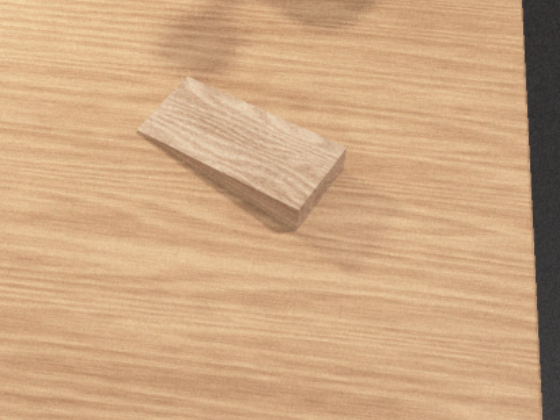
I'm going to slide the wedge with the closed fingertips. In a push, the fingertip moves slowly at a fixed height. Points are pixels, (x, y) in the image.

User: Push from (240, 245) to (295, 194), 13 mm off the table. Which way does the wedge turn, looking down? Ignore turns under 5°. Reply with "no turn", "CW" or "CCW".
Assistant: CCW
